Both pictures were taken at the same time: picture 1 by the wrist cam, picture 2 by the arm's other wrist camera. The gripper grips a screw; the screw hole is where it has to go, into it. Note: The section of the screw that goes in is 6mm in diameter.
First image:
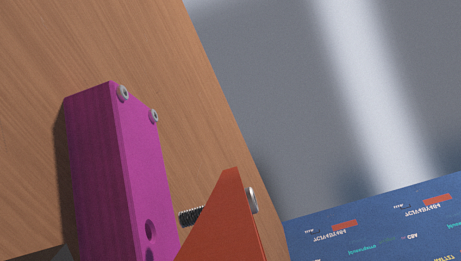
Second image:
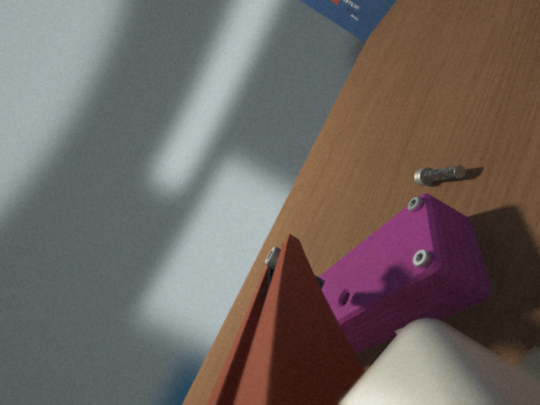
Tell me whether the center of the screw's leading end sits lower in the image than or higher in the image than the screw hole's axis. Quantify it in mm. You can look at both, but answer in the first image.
higher, 1 mm

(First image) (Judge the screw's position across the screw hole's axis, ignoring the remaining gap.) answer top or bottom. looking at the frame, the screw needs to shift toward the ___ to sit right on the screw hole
bottom

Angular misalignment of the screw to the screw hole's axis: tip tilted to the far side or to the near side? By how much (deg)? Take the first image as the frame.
near side, 3°

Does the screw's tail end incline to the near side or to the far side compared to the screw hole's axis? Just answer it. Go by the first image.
far side

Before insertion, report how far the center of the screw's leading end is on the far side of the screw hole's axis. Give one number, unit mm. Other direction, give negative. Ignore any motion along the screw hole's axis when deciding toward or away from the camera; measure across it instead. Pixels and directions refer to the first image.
1

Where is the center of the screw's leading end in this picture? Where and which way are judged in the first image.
[180, 220]

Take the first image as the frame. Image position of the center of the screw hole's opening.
[150, 231]

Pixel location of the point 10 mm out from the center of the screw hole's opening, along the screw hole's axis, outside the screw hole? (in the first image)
[176, 223]

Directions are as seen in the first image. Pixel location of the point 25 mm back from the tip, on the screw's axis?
[249, 201]

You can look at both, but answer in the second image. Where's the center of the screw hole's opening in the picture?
[343, 297]

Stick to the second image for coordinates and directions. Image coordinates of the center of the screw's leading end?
[321, 286]

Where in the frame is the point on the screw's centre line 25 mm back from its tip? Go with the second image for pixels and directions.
[273, 257]

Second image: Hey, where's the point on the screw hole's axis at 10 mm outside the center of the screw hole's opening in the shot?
[325, 287]

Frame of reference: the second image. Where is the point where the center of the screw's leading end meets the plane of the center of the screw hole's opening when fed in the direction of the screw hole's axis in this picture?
[342, 297]

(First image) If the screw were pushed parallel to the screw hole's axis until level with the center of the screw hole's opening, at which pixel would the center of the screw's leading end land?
[151, 229]

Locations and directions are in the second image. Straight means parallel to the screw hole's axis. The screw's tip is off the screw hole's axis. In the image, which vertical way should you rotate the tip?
Up

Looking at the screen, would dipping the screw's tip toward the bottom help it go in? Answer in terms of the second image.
No
